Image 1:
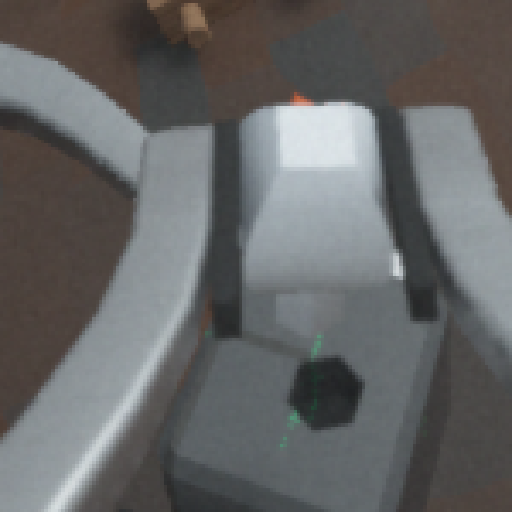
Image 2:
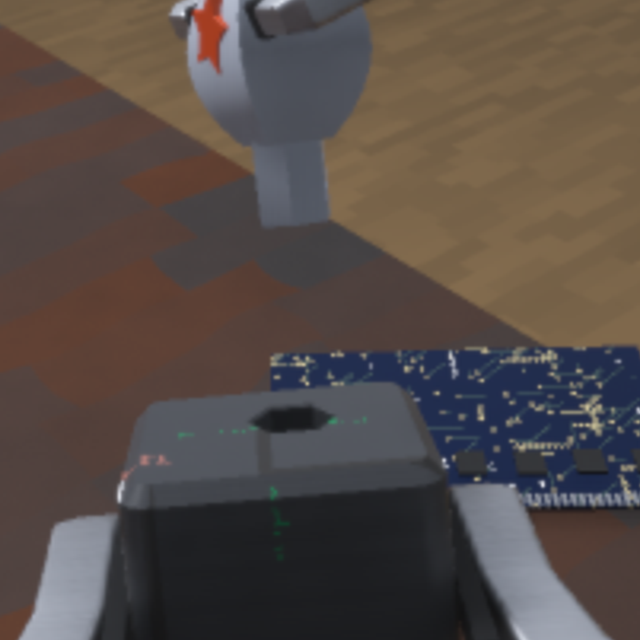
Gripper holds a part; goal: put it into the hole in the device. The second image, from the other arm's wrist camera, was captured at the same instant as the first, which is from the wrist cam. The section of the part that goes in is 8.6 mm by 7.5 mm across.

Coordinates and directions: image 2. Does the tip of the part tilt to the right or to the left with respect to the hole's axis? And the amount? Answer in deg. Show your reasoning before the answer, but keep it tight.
Tip at (296, 222)
10 mm back along its center line: (286, 132)
If it were straight, that would be at (288, 132)
The difference has a component of 2.2 px to the left
At about 9.1 px/mm, that's 2.2 / 9.1 = 0.2 mm
Its tail end leans asin(0.2 / 10) = 1° that way, so its tip points to the right
=> 1 deg right
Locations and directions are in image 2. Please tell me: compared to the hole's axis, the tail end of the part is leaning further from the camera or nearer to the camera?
Further
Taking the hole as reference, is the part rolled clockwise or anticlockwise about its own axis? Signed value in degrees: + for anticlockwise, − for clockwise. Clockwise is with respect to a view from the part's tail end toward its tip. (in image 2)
23
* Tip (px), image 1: (307, 304)
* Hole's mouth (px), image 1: (325, 391)
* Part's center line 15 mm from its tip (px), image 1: (311, 223)
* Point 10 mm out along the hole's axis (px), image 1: (320, 345)
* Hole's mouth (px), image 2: (293, 417)
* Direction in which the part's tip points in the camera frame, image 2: [0.12, 0.99, -0.01]
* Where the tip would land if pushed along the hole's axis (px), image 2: (314, 415)
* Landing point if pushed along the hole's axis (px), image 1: (318, 410)
